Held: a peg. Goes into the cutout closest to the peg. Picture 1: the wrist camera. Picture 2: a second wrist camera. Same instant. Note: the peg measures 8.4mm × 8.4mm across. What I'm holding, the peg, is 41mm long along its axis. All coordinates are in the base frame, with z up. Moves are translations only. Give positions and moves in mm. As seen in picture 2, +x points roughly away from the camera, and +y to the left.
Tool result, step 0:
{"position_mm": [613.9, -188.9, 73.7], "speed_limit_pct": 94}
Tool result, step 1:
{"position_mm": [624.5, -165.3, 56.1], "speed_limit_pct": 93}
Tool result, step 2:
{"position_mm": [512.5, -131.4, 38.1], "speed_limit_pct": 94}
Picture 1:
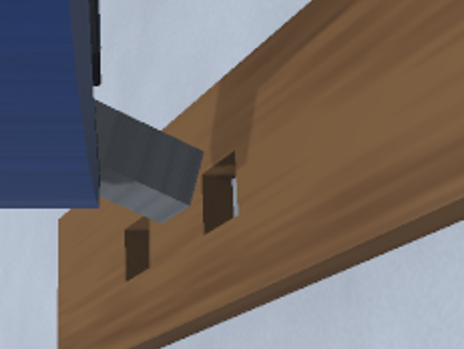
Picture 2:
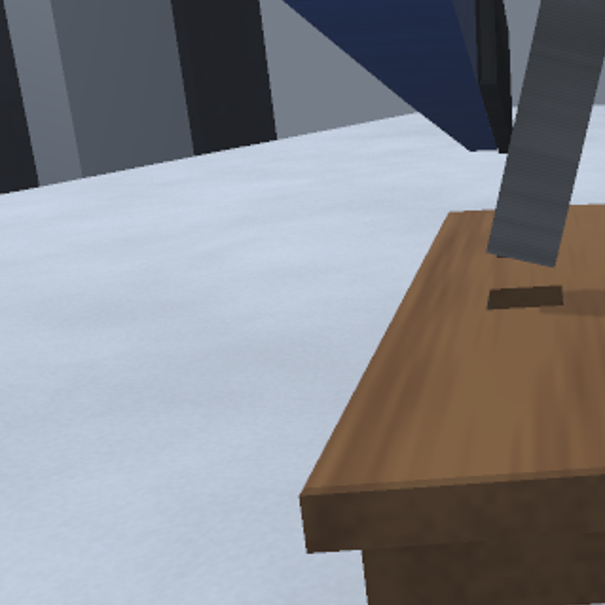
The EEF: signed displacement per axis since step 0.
[-101.4, 57.5, -35.6]
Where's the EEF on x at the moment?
512.5
